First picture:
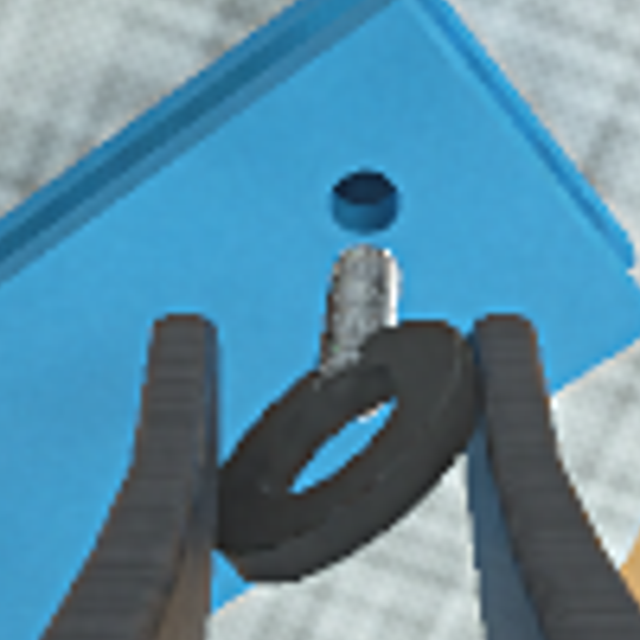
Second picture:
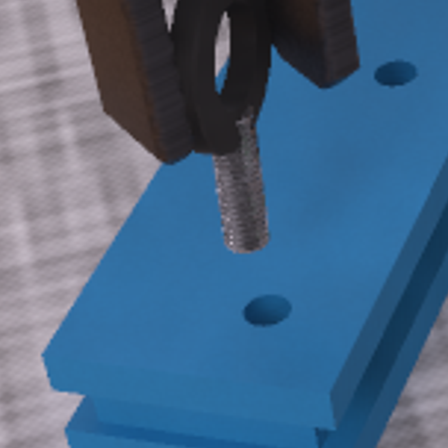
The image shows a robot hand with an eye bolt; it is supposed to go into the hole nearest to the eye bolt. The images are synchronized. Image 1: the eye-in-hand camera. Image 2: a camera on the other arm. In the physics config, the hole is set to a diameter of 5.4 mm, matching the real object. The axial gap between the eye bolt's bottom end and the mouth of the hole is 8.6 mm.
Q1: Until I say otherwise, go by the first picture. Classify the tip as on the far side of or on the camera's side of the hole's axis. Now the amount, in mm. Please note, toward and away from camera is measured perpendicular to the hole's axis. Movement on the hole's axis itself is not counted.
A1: Far side, 1.6 mm
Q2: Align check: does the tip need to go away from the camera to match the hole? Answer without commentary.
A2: No
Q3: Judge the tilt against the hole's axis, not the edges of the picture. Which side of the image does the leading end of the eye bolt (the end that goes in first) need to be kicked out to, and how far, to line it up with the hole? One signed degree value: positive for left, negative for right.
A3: 5°
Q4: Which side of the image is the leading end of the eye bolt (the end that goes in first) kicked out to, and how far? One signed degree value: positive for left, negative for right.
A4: -5°
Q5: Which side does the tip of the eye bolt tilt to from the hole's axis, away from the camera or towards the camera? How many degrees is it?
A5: Towards, 2 degrees
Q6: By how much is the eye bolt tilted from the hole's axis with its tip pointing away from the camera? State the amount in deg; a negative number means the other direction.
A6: -2
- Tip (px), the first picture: (366, 272)
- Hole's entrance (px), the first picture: (364, 203)
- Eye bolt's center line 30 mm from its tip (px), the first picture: (333, 516)
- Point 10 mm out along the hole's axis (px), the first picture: (367, 262)
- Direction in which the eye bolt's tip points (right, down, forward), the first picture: [0.08, -0.47, 0.88]
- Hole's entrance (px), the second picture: (267, 310)
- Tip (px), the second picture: (247, 241)
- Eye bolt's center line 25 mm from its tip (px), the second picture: (219, 31)
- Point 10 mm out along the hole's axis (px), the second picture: (252, 237)
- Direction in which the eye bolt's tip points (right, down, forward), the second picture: [0.06, 0.74, 0.67]
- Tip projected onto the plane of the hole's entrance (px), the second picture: (260, 303)
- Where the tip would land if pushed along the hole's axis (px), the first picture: (363, 221)
